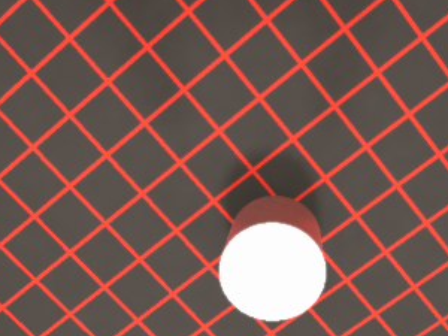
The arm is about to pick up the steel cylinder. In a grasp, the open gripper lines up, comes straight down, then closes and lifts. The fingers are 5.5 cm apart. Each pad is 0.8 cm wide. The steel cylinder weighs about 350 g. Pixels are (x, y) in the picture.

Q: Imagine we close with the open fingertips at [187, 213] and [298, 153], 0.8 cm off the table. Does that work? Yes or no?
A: No
